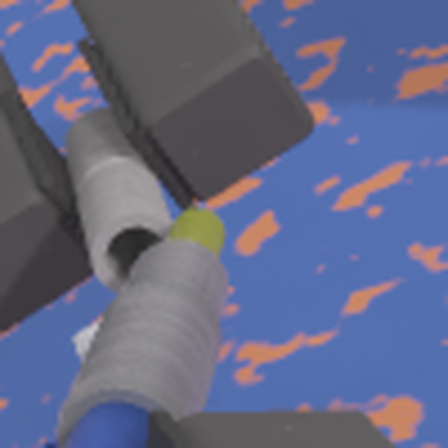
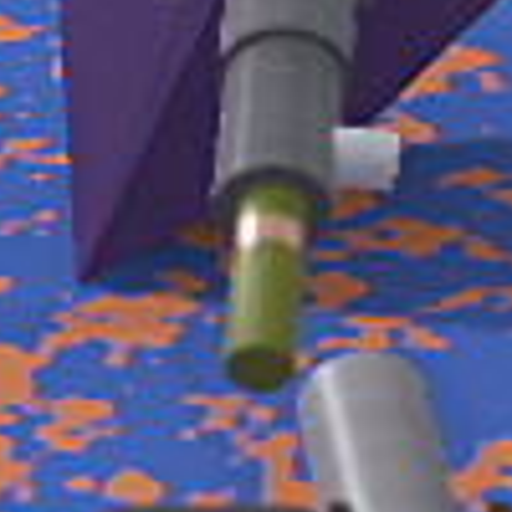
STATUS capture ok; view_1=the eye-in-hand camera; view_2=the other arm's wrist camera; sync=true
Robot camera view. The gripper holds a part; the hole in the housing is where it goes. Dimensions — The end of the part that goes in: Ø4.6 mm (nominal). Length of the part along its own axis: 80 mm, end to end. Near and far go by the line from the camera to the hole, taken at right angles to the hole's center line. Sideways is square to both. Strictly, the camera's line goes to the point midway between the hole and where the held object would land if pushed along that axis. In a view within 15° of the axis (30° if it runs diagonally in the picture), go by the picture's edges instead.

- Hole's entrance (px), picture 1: x=136, y=255
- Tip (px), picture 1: x=198, y=232
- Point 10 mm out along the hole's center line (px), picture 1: x=147, y=292
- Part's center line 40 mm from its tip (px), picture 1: x=137, y=396
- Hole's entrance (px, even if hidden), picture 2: x=359, y=400
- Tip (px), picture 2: x=258, y=369
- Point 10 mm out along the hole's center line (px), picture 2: x=334, y=300
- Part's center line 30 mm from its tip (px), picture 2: x=285, y=57
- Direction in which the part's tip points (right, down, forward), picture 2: [-0.18, 0.76, -0.62]
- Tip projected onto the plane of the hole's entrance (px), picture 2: x=266, y=403
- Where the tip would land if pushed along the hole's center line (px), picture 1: x=193, y=221
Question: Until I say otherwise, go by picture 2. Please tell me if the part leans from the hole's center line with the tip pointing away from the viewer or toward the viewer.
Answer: Away
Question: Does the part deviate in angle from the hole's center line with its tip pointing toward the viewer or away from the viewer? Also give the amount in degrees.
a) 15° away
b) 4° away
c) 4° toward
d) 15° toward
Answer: b
